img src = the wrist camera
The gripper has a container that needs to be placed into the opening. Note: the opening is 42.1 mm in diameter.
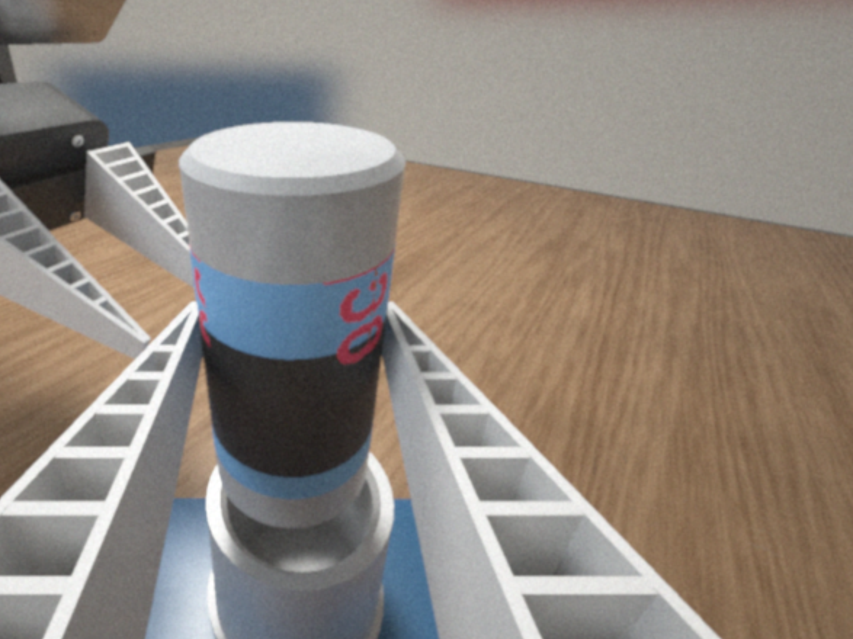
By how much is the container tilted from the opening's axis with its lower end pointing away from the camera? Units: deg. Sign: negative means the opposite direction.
4

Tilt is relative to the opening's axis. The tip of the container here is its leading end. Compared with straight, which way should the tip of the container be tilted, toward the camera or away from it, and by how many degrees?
Toward the camera, 4°

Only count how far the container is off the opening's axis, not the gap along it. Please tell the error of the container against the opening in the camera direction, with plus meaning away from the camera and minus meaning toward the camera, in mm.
-1 mm

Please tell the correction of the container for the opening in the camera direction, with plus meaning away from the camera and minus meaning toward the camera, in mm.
+1 mm

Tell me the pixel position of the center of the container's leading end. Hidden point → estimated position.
x=292, y=457

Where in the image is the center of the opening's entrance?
x=300, y=490

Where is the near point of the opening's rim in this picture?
x=297, y=566

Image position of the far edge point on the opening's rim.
x=301, y=434

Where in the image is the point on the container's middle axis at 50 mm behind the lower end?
x=292, y=307

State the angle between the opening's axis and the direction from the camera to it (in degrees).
38°

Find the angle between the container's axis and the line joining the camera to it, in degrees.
37°

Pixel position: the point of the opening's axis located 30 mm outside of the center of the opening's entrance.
x=303, y=411

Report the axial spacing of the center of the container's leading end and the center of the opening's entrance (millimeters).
14 mm

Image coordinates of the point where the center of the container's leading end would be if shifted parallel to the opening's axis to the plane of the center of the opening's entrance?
x=291, y=493
